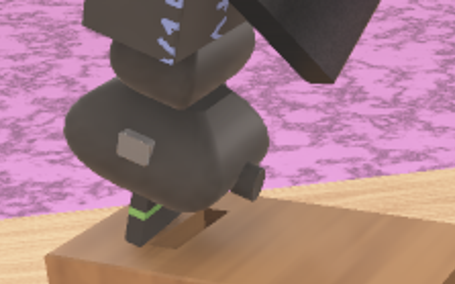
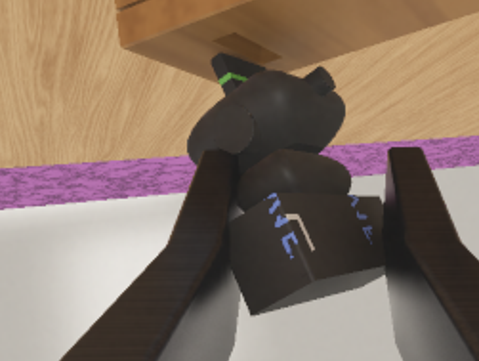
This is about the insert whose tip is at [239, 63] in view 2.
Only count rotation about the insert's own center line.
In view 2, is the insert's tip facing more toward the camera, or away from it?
Away
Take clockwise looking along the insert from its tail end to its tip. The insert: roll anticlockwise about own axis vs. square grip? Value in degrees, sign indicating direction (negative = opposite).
+32
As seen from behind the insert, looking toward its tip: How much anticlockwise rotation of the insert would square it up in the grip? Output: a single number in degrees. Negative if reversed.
-32
